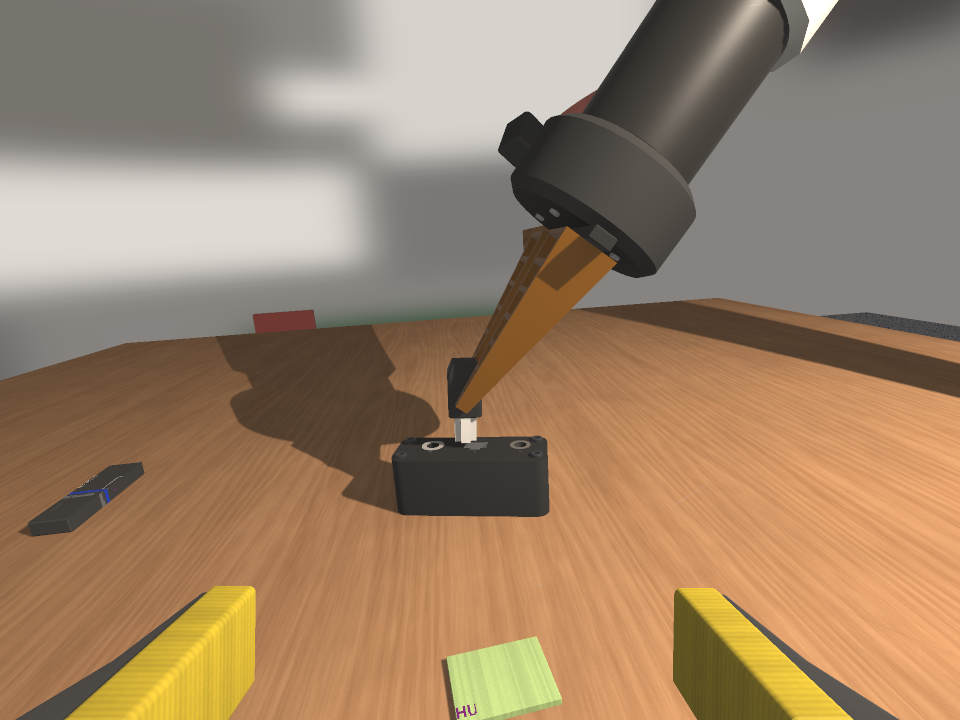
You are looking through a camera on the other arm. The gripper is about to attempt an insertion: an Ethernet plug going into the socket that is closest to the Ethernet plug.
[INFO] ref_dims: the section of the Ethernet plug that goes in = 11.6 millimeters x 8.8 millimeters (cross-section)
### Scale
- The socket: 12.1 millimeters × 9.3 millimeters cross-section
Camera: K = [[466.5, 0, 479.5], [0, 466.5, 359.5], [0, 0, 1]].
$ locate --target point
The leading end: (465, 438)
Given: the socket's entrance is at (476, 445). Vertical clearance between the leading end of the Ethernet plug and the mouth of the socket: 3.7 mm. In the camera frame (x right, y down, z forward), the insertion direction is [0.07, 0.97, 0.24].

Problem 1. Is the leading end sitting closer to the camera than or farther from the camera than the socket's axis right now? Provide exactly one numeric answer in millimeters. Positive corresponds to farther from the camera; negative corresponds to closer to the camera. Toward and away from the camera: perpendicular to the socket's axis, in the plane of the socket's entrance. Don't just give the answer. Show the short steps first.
Leading end at (465, 438), socket at (476, 445)
Gap along the axis ≈ 3.7 mm
Pushed straight in, it lands at (466, 444)
Its miss has a component of 1.1 px farther from the camera
Scale that way ≈ 0.76 px/mm
Offset = 1.1 / 0.76 = 1.4 mm
So: 1.4
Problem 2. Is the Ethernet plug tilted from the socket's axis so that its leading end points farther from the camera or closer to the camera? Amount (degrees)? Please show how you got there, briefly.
If it were straight, the Ethernet plug would be seen about 67° from end-on
It's seen about 62° from end-on
Its rear end leans 67 - 62 = 5° closer to the camera, so its leading end points farther from the camera
So: farther, 5°
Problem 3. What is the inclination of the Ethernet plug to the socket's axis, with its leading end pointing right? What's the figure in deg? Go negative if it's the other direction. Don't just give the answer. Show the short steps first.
Leading end at (465, 438)
30 mm back along its center line: (464, 387)
If it were straight, that would be at (461, 385)
The difference has a component of 3.0 px right
At about 1.91 px/mm, that's 3.0 / 1.91 = 1.6 mm
Its rear end leans asin(1.6 / 30) = 3° that way, so its leading end points left
So: -3
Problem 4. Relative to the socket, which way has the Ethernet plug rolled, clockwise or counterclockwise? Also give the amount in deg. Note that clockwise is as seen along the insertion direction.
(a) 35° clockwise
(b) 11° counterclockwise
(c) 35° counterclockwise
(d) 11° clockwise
b
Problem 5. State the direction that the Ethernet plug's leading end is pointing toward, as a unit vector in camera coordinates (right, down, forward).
[0.01, 0.95, 0.32]
